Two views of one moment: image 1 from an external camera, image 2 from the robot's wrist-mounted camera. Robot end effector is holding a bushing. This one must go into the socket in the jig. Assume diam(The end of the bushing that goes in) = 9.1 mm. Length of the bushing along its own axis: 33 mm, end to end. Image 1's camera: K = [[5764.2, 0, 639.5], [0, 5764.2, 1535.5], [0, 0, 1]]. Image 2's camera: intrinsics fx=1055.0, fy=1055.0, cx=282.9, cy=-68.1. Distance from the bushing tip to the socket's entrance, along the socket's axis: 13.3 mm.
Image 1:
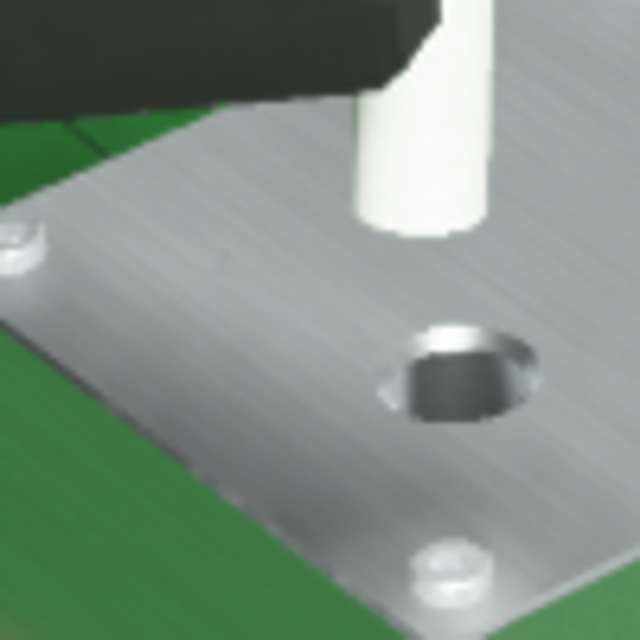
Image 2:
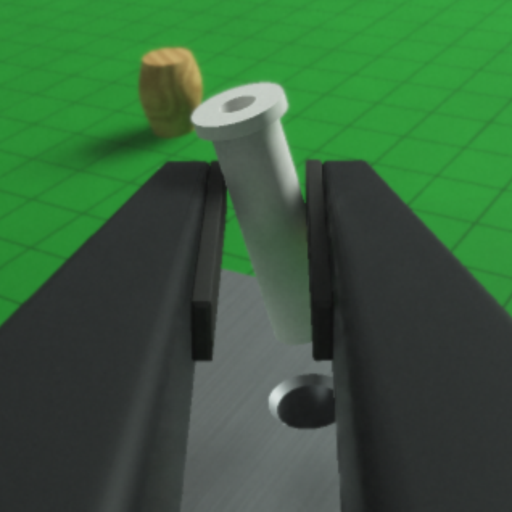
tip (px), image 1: (418, 207)
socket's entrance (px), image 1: (457, 374)
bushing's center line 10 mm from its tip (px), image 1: (422, 64)
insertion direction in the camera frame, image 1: [0.04, 0.70, 0.72]
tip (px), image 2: (306, 323)
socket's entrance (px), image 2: (310, 400)
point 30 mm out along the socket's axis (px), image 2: (293, 205)
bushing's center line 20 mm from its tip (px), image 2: (265, 192)
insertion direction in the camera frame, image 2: [0.08, 0.97, 0.23]
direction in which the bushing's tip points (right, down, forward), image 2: [0.28, 0.94, 0.21]
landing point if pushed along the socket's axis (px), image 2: (313, 408)
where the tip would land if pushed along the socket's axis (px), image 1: (431, 373)

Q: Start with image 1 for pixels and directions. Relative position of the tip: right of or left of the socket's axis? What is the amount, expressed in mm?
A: 1.8 mm left

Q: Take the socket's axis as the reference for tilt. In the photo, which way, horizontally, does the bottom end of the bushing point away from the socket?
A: Left

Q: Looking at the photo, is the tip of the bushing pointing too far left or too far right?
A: It's pointing too far left.

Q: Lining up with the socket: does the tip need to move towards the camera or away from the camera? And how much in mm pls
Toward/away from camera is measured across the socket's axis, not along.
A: 0.4 mm towards

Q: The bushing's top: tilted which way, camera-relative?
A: Away from the camera.

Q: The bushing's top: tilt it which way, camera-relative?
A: Toward the camera.
